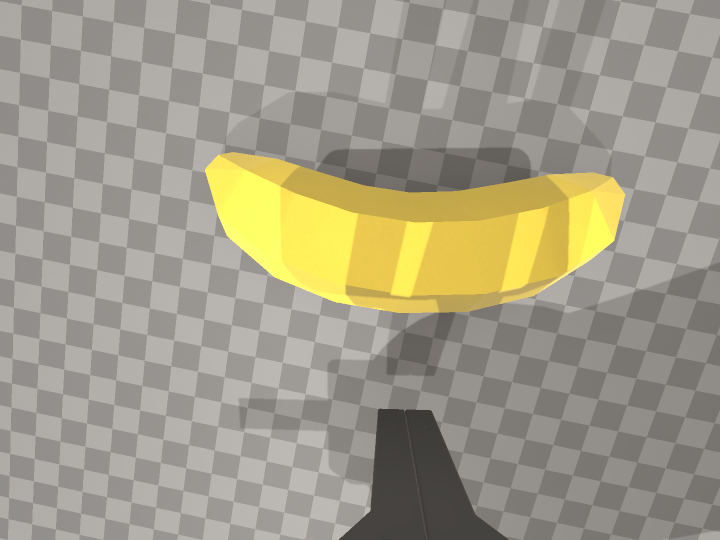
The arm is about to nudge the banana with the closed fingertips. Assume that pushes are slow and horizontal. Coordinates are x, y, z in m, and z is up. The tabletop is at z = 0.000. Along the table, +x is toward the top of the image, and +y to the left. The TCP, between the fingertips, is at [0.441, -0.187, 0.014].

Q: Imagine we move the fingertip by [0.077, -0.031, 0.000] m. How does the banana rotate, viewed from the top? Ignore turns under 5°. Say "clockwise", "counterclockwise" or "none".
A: counterclockwise
